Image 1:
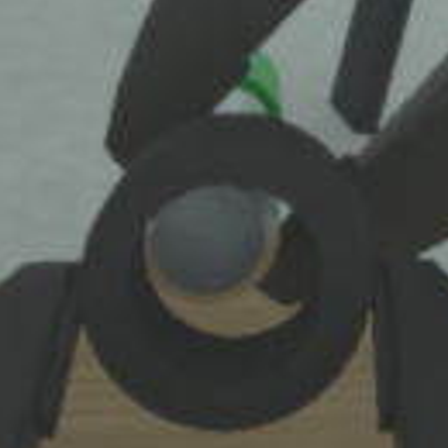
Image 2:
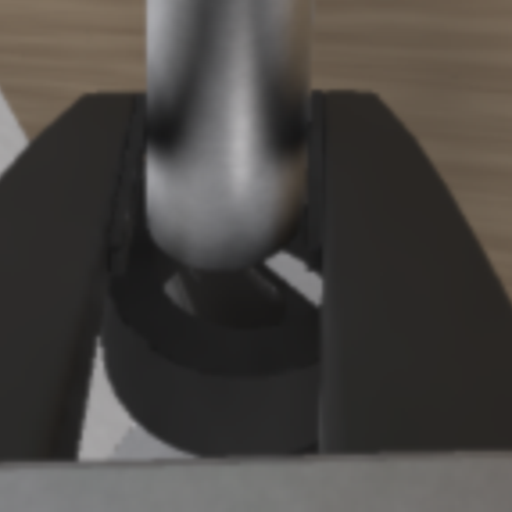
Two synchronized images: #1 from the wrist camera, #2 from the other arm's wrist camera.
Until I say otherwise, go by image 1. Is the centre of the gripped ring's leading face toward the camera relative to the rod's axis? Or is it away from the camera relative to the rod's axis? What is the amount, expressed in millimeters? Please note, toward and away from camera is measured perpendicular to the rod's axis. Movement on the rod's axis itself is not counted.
away, 0.4 mm
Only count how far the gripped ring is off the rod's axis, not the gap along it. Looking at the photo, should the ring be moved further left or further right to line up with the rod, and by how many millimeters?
Further left, 3.7 mm
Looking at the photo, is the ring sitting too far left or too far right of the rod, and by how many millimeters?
Too far right, 3.7 mm
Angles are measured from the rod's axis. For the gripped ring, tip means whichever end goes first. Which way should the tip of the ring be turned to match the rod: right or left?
Left
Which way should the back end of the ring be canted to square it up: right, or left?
It should be canted right.
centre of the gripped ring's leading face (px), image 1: (235, 245)
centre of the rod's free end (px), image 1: (208, 237)
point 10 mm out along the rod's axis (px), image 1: (204, 263)
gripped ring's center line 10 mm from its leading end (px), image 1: (228, 273)
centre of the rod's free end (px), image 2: (226, 222)
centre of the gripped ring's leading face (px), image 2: (251, 243)
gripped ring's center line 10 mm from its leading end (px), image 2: (246, 303)
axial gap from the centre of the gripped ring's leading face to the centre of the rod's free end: 1.3 mm
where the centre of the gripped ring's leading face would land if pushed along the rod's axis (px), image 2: (251, 234)
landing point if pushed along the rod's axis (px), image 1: (235, 242)
